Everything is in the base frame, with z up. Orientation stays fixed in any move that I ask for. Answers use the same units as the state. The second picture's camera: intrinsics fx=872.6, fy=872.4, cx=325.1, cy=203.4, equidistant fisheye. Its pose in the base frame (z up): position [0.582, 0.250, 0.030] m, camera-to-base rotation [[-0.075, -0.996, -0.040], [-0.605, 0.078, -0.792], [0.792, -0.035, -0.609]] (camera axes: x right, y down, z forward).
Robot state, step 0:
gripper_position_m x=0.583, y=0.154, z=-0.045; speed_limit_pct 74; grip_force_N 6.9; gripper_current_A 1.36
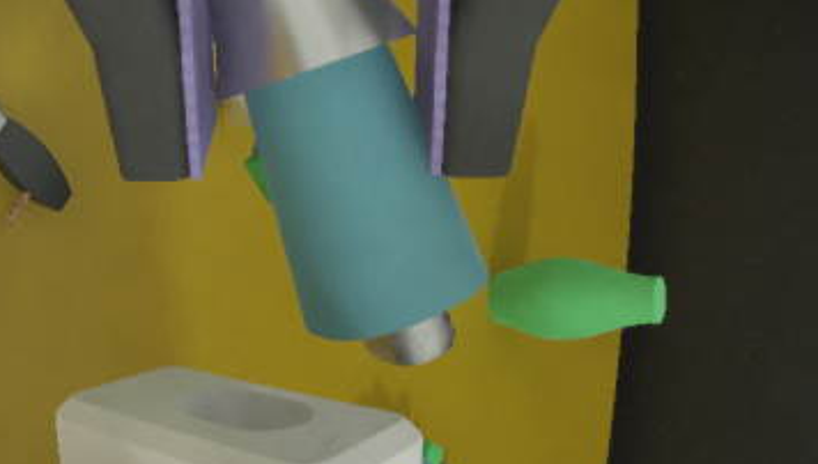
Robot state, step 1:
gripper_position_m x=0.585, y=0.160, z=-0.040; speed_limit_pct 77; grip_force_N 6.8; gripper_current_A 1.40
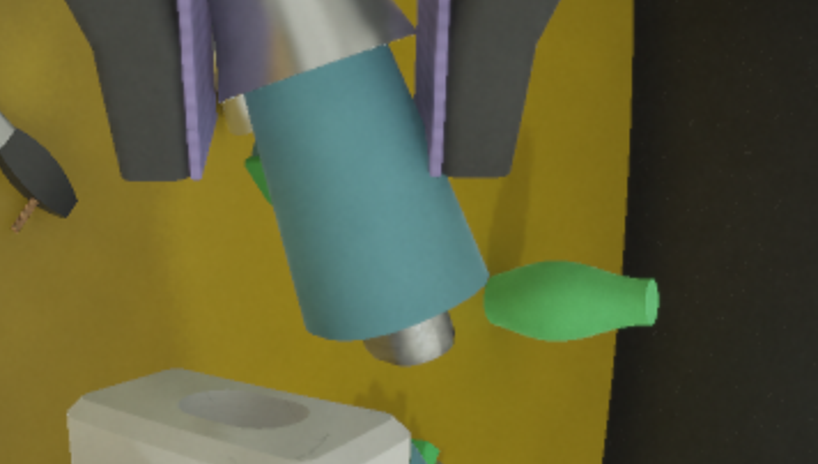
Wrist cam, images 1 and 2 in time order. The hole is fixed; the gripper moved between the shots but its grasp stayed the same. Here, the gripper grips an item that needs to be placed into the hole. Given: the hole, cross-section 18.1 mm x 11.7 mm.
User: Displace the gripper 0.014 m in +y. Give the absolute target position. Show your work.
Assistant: Now at x=0.585, y=0.160, z=-0.040
Move by x=0.000, y=0.014, z=0.000
x: 0.585 + 0.000 = 0.585
y: 0.160 + 0.014 = 0.174
z: -0.040 + 0.000 = -0.040
Final answer: x=0.585, y=0.174, z=-0.040
